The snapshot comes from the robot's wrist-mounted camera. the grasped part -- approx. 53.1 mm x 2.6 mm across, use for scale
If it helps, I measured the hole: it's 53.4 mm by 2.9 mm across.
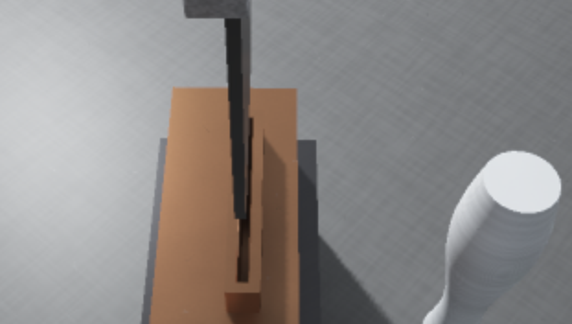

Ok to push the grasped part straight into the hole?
Yes. It's lined up and straight, so push it straight in.
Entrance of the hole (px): x=245, y=194
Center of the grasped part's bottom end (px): x=243, y=126
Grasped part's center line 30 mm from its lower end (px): x=240, y=28
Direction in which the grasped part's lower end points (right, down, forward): [0.00, 0.51, 0.86]
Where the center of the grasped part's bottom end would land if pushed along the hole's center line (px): x=245, y=194
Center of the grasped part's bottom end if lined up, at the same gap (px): x=243, y=126
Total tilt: 0°
